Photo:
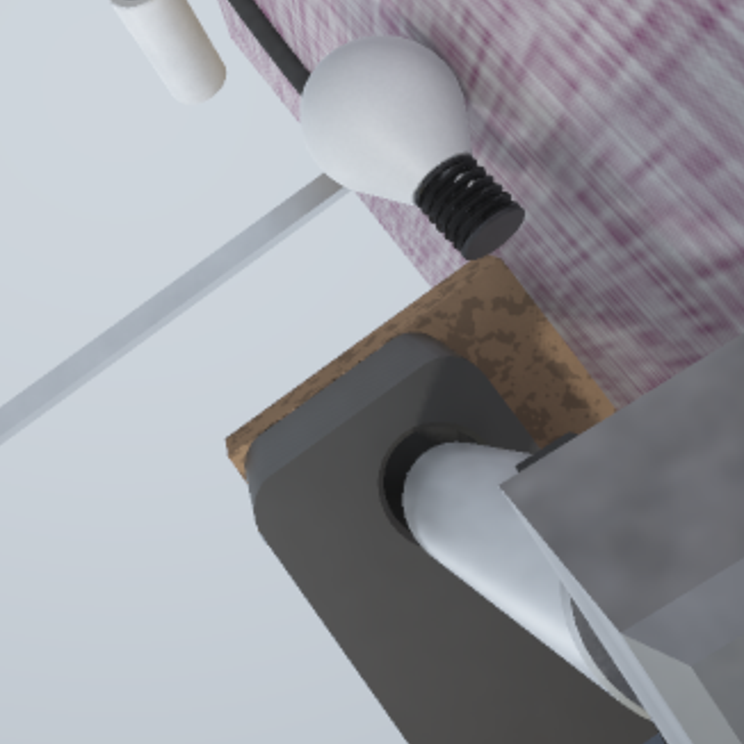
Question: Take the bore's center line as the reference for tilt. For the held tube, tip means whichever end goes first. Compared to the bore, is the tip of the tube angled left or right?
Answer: Right.
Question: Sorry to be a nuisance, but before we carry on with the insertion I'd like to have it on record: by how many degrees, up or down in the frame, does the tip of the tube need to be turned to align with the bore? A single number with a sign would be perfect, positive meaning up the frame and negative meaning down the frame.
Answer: +13°
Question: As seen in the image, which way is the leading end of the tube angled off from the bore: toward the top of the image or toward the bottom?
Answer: bottom
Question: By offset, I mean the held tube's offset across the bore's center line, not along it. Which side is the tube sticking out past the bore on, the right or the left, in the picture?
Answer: right
